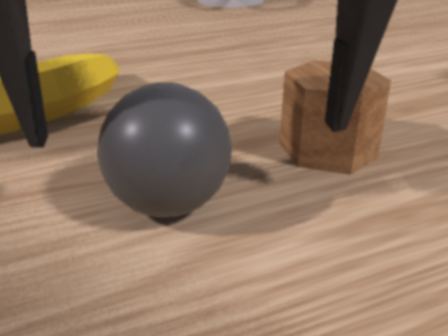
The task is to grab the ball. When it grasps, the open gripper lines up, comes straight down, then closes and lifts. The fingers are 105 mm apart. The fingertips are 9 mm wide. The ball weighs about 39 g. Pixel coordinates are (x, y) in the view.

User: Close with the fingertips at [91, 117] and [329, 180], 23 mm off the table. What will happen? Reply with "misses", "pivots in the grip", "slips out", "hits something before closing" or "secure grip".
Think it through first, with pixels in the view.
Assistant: Way in: clear.
The fingers overlap it by 26 mm from their tips.
Width at the pads: 45 mm
Once gripped, the pads press on it about 20° from head-on.
Weight: about 39 g
Center of mass: [164, 149], 12 mm horizontally from the middle of where it's gripped
The pads can hold that.
Answer: secure grip
